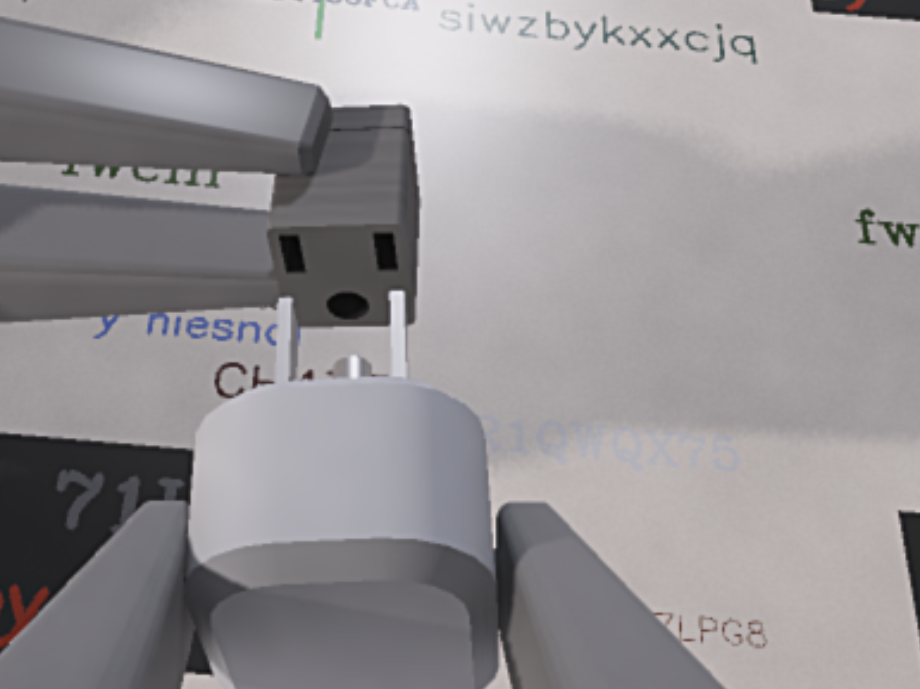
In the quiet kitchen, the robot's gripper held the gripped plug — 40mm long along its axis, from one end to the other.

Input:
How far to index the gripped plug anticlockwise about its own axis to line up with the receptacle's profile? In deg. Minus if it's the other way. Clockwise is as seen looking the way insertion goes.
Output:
+1
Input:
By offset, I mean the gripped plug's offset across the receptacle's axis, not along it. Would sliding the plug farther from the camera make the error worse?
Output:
No
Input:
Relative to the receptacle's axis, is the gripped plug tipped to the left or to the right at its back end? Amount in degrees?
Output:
right, 4°
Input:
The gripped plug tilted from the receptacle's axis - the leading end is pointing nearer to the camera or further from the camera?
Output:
nearer
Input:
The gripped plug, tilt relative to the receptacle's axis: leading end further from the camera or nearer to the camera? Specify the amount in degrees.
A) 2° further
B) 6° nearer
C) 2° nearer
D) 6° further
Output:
C
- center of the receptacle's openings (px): (343, 278)
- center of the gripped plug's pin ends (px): (347, 335)
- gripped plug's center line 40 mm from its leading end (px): (347, 659)
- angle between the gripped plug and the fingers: 38°
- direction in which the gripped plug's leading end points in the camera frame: [0.01, -0.75, 0.66]
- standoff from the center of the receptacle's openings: 23.5 mm
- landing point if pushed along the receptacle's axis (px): (359, 194)
